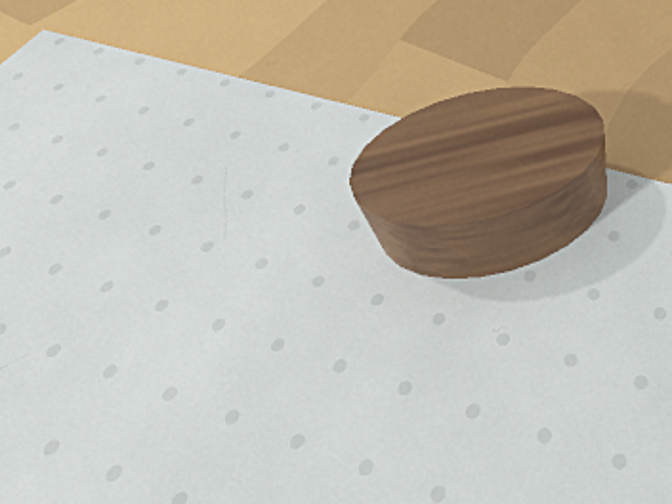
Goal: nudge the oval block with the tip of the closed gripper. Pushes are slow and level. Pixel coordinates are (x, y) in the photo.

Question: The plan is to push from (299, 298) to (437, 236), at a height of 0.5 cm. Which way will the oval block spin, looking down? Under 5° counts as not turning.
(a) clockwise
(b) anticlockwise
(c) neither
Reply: c
